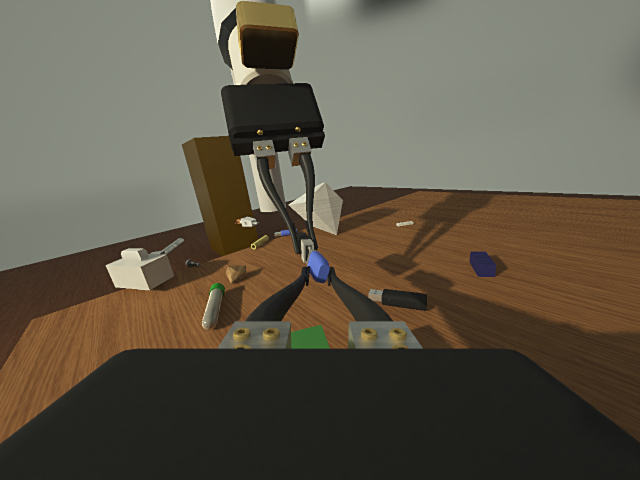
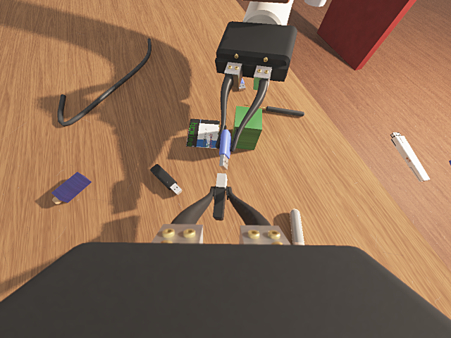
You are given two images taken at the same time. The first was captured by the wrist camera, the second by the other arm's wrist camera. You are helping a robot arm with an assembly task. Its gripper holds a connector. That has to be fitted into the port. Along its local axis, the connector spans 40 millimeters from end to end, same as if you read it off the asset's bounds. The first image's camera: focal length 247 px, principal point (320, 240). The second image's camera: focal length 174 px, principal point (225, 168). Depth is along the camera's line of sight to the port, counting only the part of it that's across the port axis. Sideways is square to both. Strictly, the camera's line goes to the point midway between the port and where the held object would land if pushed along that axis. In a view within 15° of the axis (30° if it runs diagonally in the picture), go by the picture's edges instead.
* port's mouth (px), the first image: (308, 253)
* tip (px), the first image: (310, 256)
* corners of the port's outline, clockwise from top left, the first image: (305, 245), (311, 245), (312, 260), (305, 260)
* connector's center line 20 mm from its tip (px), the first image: (316, 264)
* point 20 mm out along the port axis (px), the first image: (313, 261)
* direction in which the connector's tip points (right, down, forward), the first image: [-0.22, -0.19, 0.96]
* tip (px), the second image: (223, 167)
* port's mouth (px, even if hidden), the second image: (222, 176)
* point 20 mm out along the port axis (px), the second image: (224, 157)
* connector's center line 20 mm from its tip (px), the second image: (225, 149)
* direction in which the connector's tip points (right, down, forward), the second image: [-0.08, 0.94, -0.33]
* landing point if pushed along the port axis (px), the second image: (222, 176)
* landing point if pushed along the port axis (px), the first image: (308, 253)
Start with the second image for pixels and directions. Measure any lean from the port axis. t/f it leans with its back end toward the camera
true
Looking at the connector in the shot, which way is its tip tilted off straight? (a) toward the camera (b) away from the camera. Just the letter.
b
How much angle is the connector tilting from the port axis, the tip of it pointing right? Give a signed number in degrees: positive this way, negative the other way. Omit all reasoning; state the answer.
+1
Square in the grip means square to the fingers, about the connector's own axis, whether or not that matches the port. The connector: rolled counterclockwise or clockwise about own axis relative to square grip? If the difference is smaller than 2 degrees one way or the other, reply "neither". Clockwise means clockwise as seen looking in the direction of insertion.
clockwise
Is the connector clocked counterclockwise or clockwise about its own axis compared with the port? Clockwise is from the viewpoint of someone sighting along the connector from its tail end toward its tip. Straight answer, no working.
clockwise
